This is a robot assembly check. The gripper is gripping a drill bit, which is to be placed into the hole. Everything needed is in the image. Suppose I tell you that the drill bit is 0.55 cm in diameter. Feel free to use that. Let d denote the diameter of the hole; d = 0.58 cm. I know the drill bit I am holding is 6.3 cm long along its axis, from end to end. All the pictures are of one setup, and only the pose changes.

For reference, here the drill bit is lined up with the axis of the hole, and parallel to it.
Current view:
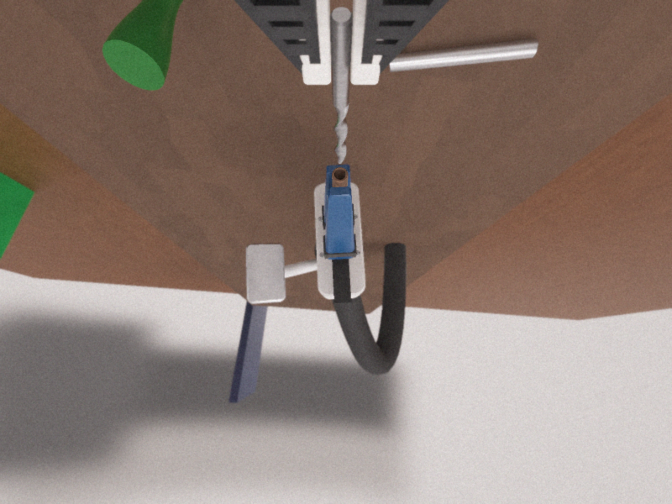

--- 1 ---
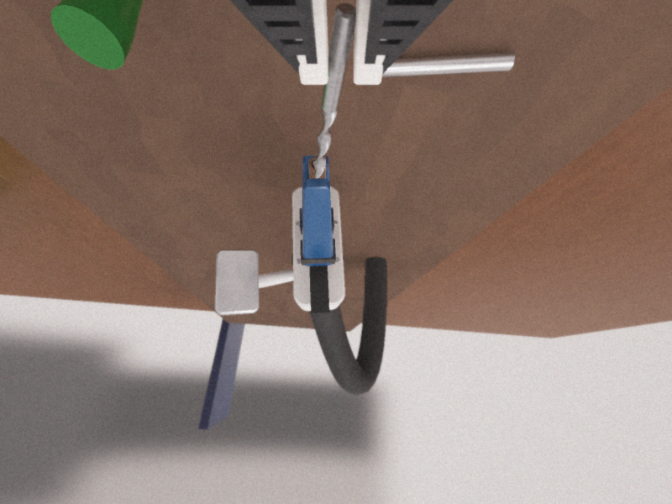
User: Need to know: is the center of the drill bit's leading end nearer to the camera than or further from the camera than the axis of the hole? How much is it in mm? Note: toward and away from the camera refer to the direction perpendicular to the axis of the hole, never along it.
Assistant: nearer, 7.2 mm

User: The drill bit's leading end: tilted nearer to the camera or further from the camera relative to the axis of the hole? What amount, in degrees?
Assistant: nearer, 6 deg

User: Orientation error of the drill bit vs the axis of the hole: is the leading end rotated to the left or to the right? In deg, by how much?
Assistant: left, 7 deg
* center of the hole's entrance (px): [317, 164]
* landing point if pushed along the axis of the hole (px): [317, 177]
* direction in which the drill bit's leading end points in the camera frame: [-0.17, 0.37, 0.91]
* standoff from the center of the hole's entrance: 3.6 mm

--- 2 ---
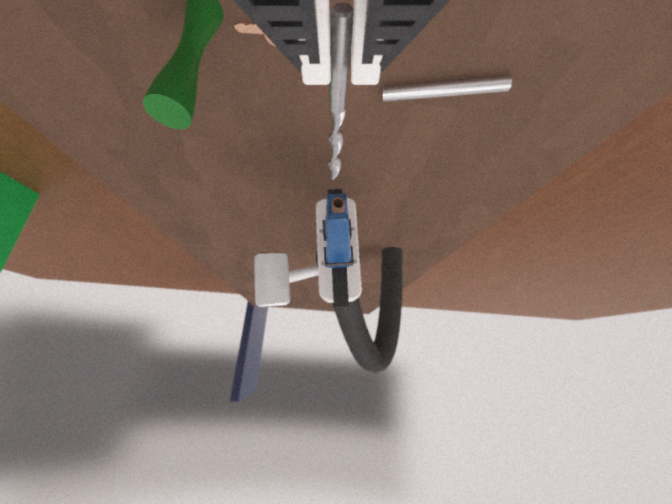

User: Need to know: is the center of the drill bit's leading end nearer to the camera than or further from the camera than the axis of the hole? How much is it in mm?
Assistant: nearer, 5.7 mm

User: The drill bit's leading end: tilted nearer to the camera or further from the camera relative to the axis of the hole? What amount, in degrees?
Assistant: nearer, 10 deg

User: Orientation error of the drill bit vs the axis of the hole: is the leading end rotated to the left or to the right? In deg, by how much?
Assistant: left, 3 deg
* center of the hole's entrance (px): [338, 203]
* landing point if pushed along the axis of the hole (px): [335, 212]
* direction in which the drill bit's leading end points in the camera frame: [-0.04, 0.37, 0.93]
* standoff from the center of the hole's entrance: 47.9 mm

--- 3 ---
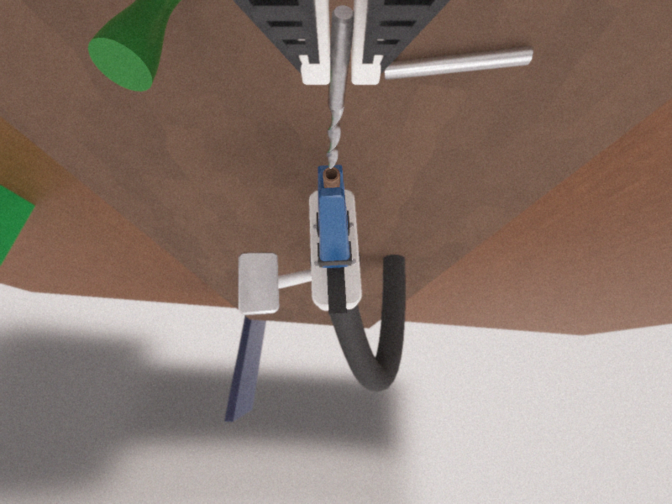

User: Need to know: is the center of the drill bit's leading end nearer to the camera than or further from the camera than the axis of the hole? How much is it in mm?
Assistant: 0.0 mm

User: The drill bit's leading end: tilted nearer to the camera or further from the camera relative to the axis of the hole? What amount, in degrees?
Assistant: 0 deg

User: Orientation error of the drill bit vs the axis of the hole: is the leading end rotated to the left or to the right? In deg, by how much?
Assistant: left, 4 deg
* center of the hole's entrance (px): [331, 174]
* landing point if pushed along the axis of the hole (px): [331, 174]
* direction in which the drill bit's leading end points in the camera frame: [-0.06, 0.26, 0.96]
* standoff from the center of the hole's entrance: 9.0 mm

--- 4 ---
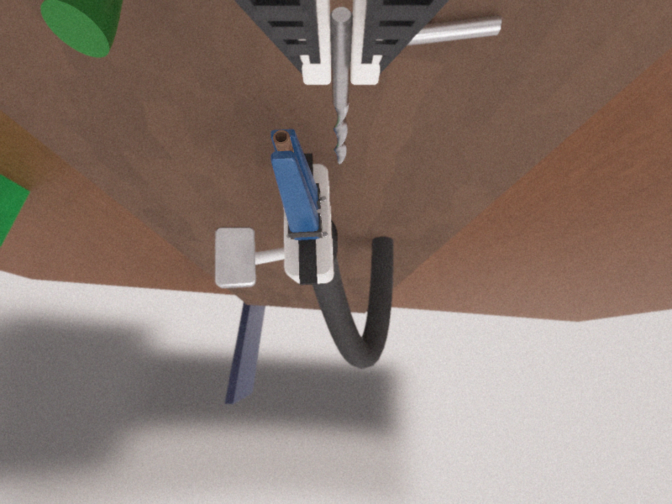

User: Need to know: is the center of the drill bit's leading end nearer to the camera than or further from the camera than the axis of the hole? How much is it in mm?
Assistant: nearer, 21.9 mm

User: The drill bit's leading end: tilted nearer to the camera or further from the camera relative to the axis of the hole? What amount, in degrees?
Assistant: 0 deg

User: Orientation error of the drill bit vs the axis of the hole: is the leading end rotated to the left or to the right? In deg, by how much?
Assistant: 0 deg
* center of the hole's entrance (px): [281, 136]
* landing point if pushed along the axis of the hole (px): [340, 167]
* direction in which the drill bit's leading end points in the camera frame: [0.01, 0.21, 0.98]
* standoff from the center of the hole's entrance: 8.3 mm

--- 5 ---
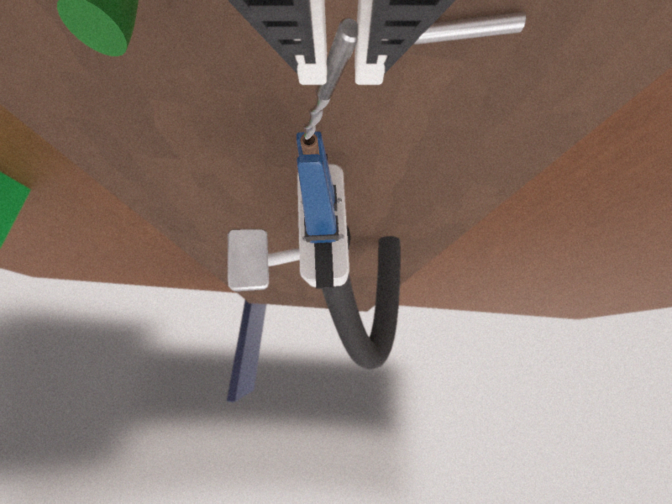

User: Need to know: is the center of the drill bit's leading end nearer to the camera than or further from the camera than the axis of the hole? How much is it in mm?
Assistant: nearer, 1.6 mm

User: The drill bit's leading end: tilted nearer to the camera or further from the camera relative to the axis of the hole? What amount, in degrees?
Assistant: further, 16 deg

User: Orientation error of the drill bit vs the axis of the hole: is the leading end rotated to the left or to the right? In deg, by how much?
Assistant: left, 13 deg
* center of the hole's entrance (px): [308, 139]
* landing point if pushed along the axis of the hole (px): [308, 142]
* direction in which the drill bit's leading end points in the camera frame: [-0.26, -0.02, 0.96]
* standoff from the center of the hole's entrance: 7.1 mm

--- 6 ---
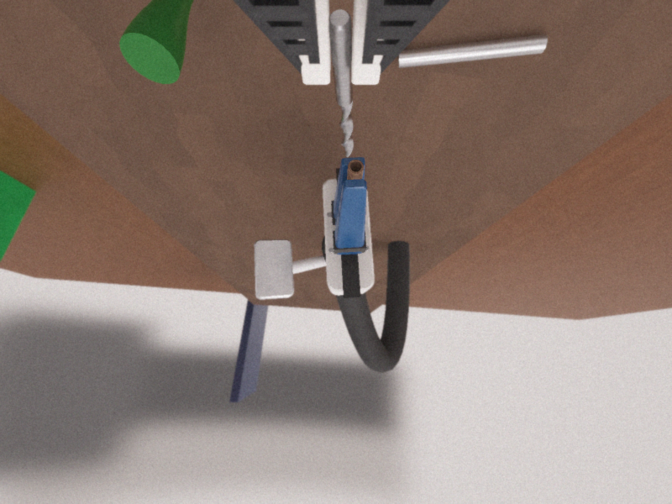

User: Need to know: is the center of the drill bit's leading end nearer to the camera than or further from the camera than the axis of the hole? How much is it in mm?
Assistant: nearer, 1.5 mm

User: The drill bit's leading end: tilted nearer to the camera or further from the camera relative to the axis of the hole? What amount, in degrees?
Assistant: further, 4 deg

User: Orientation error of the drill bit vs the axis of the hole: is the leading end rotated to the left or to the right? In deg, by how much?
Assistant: right, 3 deg
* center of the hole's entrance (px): [355, 166]
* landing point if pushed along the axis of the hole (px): [346, 168]
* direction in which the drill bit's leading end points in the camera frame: [0.07, 0.14, 0.99]
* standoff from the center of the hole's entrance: 15.4 mm

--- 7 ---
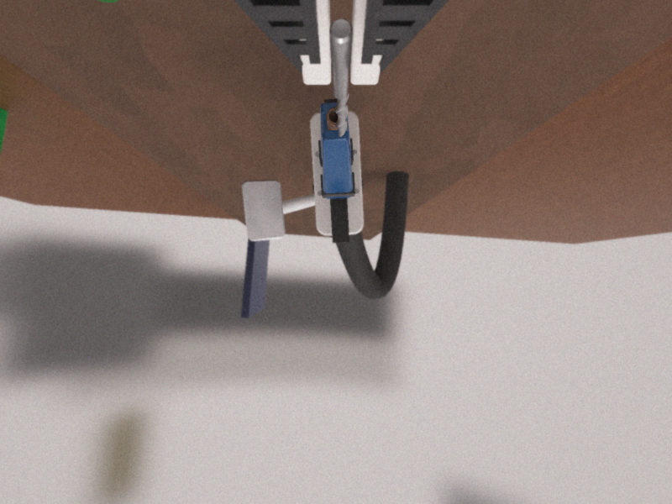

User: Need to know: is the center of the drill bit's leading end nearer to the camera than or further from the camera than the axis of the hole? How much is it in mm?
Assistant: nearer, 7.2 mm

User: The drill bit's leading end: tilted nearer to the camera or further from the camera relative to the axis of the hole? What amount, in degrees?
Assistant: 0 deg

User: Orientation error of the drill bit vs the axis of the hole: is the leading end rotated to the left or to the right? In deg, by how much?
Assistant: 0 deg
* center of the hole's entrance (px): [335, 116]
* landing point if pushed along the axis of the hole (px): [340, 131]
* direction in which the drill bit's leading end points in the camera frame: [0.02, -0.06, 1.00]
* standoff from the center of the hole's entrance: 1.6 mm
